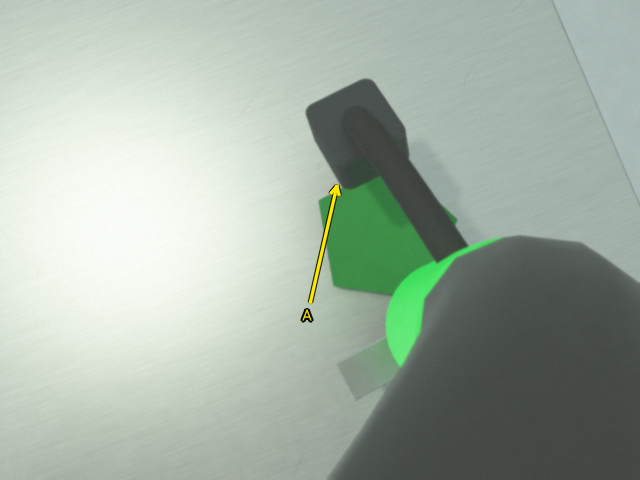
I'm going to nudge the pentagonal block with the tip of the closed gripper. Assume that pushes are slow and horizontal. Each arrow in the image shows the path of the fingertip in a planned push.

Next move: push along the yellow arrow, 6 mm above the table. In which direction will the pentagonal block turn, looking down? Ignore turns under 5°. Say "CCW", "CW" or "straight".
CW
